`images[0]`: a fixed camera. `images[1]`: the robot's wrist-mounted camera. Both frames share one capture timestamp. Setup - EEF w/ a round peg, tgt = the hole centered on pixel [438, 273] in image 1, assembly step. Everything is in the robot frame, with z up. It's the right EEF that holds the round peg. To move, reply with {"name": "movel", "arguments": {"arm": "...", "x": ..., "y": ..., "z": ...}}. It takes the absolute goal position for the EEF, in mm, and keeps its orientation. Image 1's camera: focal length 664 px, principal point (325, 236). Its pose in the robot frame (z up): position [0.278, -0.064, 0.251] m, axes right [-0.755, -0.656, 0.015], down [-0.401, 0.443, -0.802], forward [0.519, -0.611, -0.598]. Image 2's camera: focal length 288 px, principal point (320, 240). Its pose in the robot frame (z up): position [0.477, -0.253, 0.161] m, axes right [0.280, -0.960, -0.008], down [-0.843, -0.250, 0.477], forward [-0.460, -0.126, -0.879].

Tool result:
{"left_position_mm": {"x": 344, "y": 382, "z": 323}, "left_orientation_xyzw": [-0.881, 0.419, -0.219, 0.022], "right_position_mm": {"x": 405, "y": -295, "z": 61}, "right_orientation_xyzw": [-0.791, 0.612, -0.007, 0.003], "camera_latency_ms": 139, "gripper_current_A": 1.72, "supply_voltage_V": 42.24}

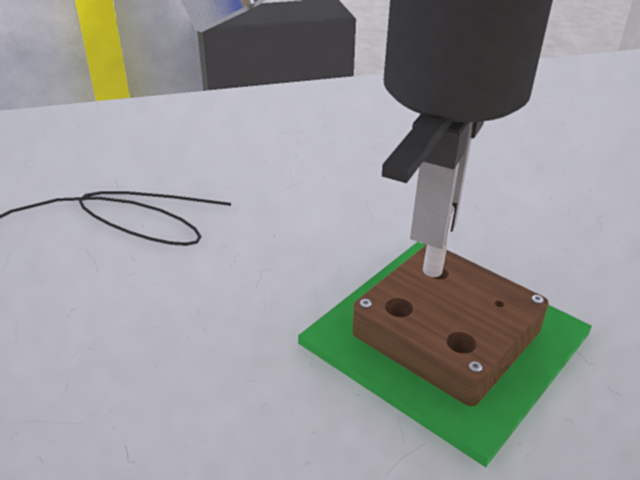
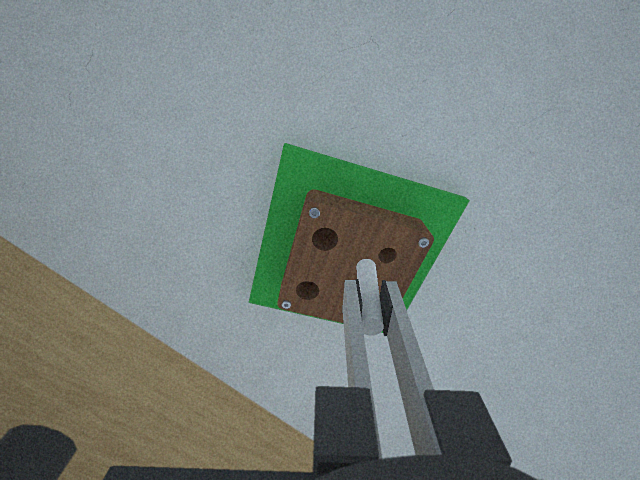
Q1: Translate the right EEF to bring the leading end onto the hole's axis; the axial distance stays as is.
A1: {"name": "movel", "arguments": {"arm": "right", "x": 408, "y": -308, "z": 61}}
